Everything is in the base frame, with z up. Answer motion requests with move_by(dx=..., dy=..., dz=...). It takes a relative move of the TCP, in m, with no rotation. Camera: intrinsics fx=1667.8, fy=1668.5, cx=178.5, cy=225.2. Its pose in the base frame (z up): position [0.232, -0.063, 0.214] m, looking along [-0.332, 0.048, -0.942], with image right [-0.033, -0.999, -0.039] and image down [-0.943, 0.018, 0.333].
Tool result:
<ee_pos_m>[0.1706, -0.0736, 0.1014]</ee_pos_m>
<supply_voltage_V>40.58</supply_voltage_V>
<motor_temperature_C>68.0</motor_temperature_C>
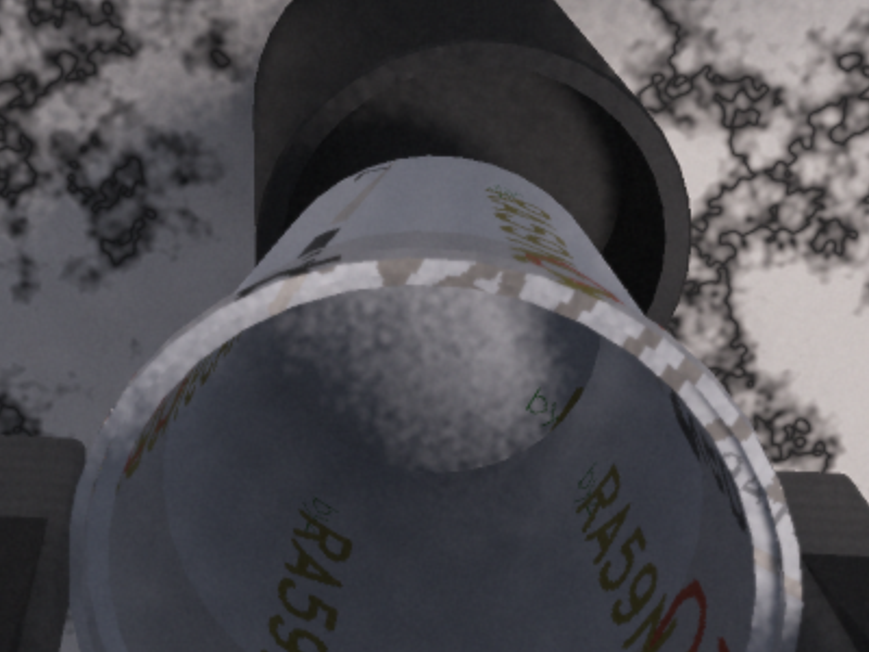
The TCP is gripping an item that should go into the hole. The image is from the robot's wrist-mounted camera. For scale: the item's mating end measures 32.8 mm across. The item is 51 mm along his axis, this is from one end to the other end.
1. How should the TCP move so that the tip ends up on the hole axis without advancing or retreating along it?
move_by(dx=0.0032, dy=-0.0048, dz=0.0000)
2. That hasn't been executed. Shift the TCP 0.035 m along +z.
move_by(dx=0.0000, dy=0.0000, dz=0.0350)
